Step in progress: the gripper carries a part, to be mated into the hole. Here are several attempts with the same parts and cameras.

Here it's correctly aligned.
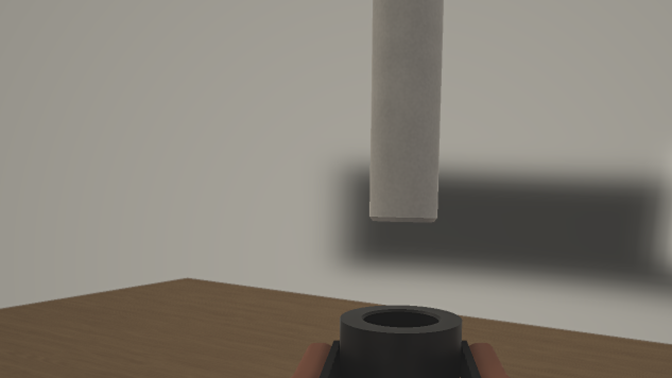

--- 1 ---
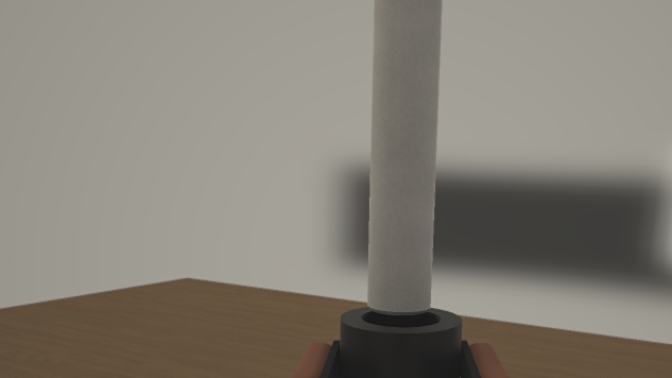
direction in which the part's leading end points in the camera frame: [-0.03, 0.99, 0.11]
